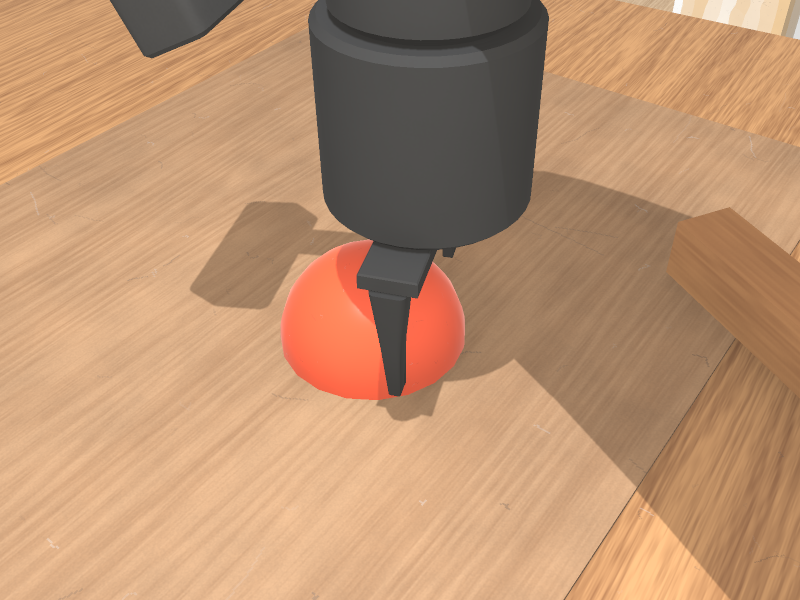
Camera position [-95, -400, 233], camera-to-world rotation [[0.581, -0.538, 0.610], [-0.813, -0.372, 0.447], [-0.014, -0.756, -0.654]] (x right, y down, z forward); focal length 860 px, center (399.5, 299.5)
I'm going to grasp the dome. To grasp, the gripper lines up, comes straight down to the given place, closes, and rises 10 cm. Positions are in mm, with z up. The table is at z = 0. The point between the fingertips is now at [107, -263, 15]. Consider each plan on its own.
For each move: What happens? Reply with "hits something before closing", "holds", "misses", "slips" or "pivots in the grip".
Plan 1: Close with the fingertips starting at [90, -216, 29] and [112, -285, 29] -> slips
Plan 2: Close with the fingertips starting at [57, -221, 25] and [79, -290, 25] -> misses
